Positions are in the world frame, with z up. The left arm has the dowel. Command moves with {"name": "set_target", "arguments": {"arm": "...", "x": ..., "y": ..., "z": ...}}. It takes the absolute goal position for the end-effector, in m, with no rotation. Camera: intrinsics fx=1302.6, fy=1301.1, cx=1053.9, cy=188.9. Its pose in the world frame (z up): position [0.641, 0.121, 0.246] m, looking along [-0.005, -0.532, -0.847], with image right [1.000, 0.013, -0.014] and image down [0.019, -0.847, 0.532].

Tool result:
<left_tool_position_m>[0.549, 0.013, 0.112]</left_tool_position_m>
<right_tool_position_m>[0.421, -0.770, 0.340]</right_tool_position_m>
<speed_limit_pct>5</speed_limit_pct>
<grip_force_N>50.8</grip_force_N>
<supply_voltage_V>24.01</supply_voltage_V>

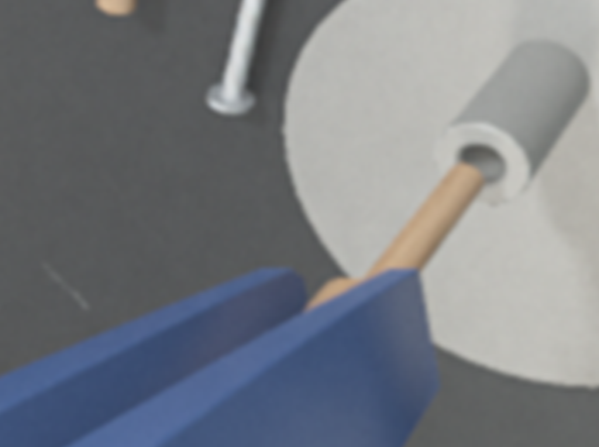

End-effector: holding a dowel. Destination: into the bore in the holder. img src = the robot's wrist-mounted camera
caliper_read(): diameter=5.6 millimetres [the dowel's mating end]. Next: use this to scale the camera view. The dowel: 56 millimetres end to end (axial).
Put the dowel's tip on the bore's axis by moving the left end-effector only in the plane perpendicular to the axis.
{"name": "set_target", "arguments": {"arm": "left", "x": 0.550, "y": 0.013, "z": 0.112}}
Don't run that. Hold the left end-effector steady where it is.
{"name": "set_target", "arguments": {"arm": "left", "x": 0.549, "y": 0.013, "z": 0.112}}
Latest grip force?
50.8 N
